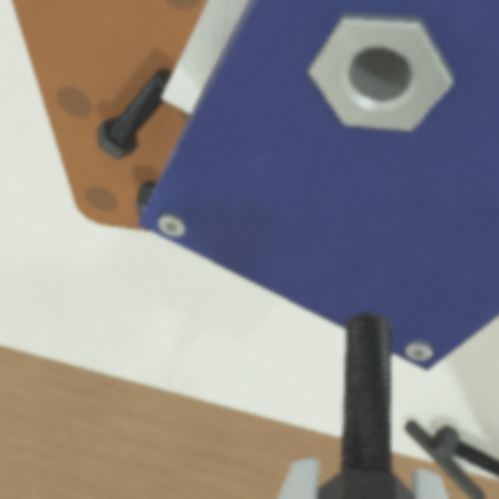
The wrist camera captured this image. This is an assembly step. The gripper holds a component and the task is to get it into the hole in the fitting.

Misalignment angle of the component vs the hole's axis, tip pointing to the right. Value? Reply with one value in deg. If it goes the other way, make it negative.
-9
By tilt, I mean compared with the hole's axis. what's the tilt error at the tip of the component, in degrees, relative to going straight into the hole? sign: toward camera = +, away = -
-2°
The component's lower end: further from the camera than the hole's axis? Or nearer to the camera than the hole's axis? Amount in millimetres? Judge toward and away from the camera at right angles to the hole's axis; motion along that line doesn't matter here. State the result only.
41.7 mm further
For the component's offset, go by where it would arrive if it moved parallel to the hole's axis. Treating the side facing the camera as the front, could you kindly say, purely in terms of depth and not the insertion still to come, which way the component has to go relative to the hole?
Toward the front
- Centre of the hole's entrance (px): (378, 79)
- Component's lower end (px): (368, 325)
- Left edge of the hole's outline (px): (347, 72)
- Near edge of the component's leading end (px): (372, 311)
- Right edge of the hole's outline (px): (410, 85)
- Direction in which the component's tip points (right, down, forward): [0.10, -0.77, 0.64]
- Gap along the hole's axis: 9.9 mm
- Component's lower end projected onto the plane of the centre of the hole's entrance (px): (378, 282)
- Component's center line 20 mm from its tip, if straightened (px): (346, 423)
